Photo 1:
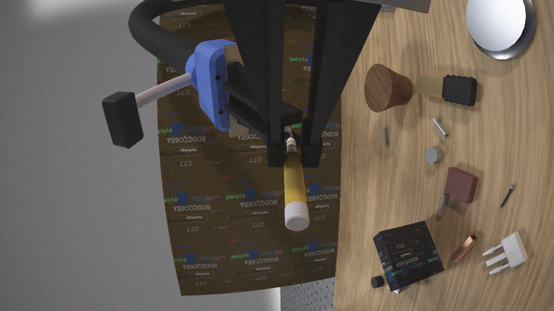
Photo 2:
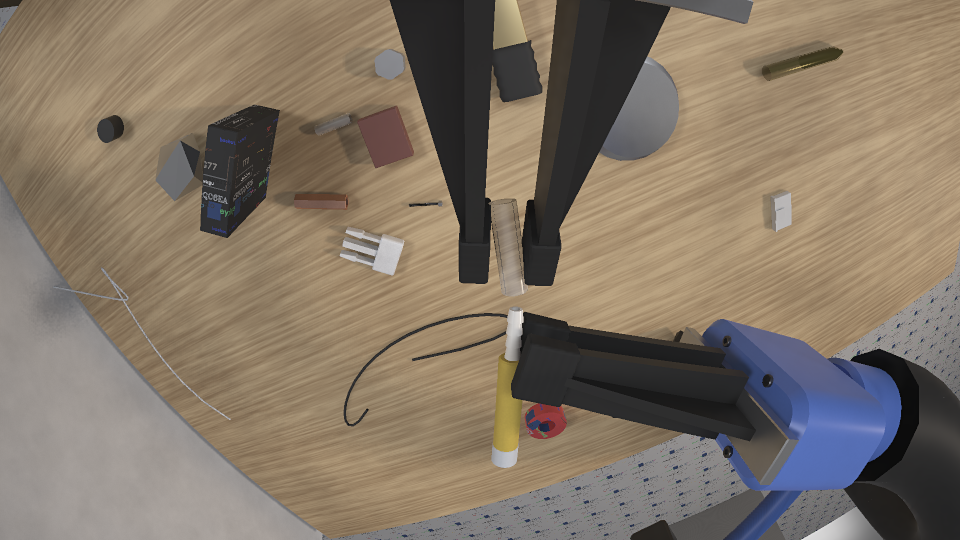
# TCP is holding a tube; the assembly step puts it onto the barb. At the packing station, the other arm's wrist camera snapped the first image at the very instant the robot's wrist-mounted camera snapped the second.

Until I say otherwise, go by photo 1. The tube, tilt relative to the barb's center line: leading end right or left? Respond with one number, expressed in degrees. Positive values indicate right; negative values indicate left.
3
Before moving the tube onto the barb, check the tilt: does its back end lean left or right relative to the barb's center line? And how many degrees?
3° left
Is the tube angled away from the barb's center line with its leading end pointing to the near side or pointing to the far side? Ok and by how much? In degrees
10° to the near side
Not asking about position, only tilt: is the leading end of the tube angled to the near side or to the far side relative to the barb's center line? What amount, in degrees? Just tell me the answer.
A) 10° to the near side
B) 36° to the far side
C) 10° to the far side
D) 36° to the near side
A
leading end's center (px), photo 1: (285,136)
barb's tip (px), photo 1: (290,140)
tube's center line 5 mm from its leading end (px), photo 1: (285,133)
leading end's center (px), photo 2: (514,291)
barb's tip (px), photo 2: (516,308)
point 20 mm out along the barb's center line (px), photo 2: (519,249)
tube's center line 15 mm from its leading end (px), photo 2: (508,246)
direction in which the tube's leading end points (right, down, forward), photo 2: [0.15, 0.93, 0.33]
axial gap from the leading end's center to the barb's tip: 7.1 mm
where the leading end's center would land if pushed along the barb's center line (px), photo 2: (513,312)
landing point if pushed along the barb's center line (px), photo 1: (286,142)
